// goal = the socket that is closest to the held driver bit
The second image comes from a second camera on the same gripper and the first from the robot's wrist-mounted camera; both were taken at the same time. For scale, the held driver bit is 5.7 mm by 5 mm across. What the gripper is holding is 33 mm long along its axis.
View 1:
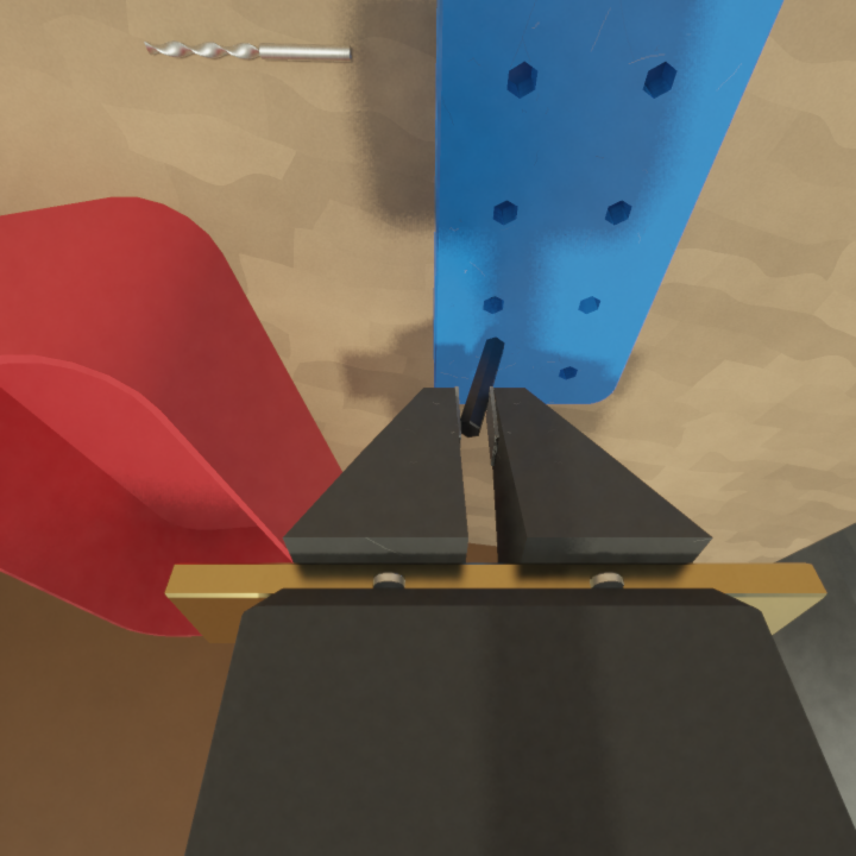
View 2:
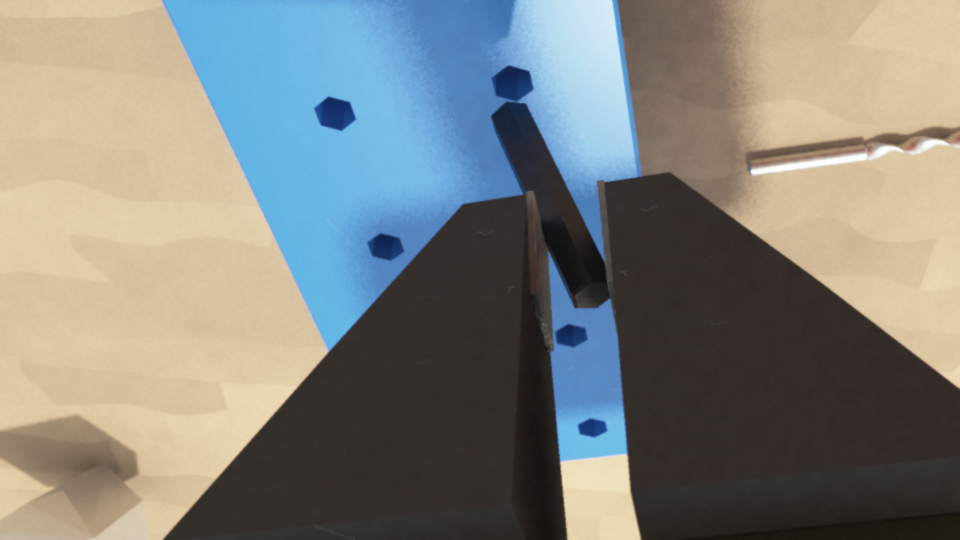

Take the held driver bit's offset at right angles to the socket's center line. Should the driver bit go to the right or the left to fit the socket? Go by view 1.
It should go to the right.

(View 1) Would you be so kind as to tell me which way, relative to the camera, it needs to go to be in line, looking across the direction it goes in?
Toward the camera

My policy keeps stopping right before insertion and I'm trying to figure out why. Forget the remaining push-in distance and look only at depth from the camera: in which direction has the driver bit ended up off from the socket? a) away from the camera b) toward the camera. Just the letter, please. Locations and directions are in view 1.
a

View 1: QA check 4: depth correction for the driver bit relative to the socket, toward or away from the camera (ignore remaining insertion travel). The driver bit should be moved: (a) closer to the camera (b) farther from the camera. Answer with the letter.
a

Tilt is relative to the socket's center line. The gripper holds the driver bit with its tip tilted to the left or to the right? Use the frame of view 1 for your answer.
The tip is tilted to the right.

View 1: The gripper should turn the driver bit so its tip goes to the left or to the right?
So the tip goes to the left.

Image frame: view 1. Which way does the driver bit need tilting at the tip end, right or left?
Left

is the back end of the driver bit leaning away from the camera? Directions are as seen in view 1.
no

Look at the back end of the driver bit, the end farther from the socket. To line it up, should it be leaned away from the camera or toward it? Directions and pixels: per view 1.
Away

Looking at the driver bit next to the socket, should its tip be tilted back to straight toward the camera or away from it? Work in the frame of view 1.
Its tip should be tilted back toward the camera.
